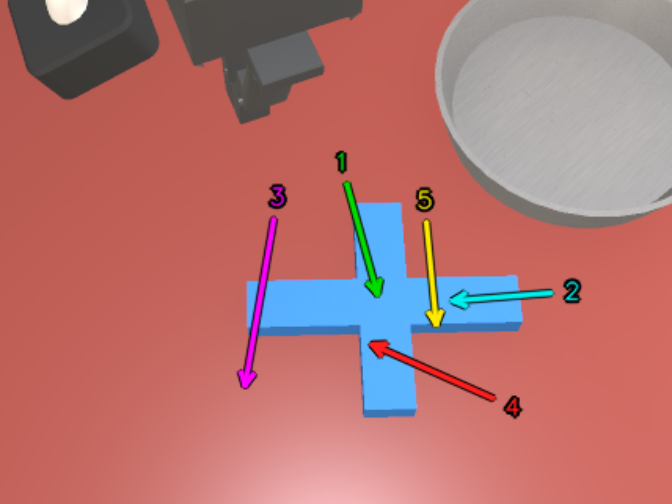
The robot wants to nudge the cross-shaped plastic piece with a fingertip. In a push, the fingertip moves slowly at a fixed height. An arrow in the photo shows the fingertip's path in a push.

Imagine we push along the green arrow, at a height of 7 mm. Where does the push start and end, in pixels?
From (346, 183) to (377, 293)

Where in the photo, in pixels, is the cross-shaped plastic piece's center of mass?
(382, 306)

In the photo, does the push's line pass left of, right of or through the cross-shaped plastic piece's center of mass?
Through it

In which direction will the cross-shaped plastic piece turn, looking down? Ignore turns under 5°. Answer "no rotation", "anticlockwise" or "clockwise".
no rotation
